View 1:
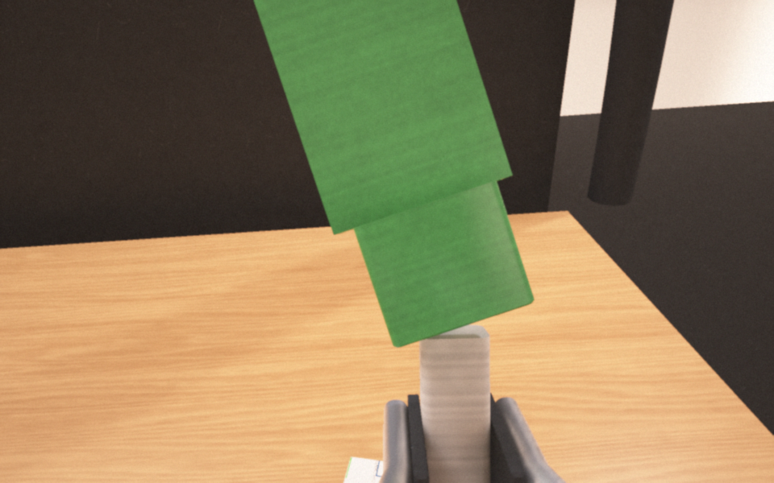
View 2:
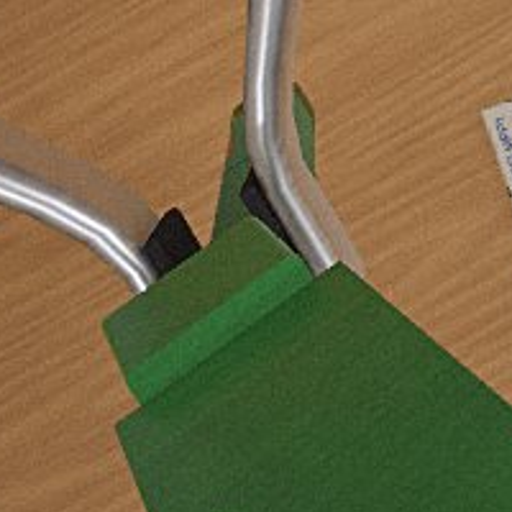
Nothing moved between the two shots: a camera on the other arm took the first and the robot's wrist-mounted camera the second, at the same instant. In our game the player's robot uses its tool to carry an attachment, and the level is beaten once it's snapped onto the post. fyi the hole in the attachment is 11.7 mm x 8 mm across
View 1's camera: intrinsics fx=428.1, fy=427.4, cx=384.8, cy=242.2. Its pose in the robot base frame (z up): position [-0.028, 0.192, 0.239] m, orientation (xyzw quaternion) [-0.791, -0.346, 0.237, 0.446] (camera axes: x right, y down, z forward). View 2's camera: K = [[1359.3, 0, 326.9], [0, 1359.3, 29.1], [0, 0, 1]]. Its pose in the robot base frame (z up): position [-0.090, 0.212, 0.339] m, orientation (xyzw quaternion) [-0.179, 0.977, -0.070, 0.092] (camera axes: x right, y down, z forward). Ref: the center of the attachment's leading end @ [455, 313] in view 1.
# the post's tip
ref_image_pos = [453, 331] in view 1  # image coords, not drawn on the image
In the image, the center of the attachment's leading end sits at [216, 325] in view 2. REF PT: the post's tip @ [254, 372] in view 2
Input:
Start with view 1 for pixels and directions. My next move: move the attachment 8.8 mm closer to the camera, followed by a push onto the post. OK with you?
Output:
Not yet. That move goes the wrong way. Swing the attachment's back end 17° right, pivoting on its leading end. Shift the attachment 8.8 mm farther from the camera. Then push it straight on.
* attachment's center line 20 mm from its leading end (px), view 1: [412, 183]
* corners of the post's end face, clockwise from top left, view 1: [418, 326], [481, 324], [491, 337], [421, 339]
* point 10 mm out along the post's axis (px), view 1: [452, 272]
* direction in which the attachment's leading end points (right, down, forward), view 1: [0.32, 0.95, 0.04]
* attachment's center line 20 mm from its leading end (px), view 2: [264, 392]
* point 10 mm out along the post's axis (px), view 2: [250, 417]
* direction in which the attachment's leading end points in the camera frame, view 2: [-0.29, -0.09, 0.95]
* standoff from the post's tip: 5.4 mm
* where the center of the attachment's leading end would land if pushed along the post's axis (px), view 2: [219, 304]
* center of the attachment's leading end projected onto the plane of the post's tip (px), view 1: [455, 349]

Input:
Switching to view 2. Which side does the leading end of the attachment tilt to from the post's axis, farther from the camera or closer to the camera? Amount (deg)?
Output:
8° farther

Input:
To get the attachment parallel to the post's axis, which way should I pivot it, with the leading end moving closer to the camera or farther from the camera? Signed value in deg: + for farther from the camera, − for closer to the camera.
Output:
-8
